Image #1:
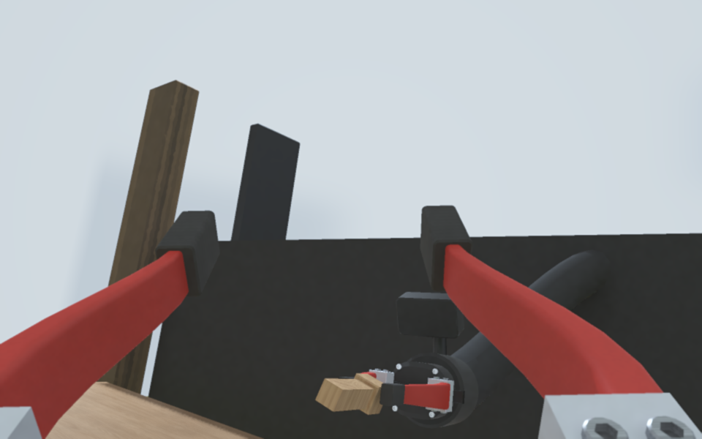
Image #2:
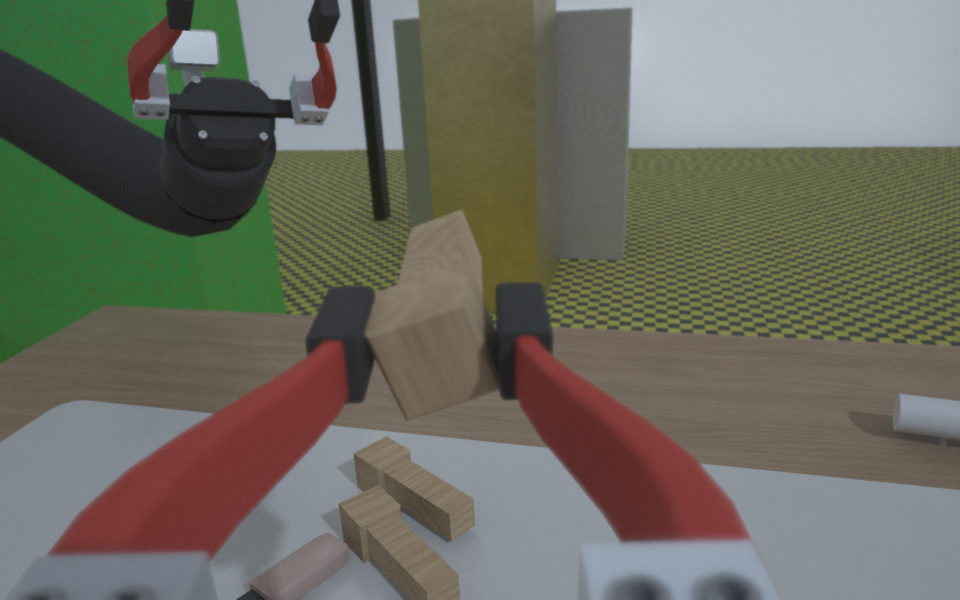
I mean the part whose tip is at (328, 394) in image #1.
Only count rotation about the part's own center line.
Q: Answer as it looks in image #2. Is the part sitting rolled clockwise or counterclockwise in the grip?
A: counterclockwise

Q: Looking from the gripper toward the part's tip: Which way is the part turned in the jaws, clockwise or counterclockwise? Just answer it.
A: counterclockwise

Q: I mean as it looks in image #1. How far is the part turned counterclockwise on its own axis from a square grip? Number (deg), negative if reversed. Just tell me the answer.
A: -20
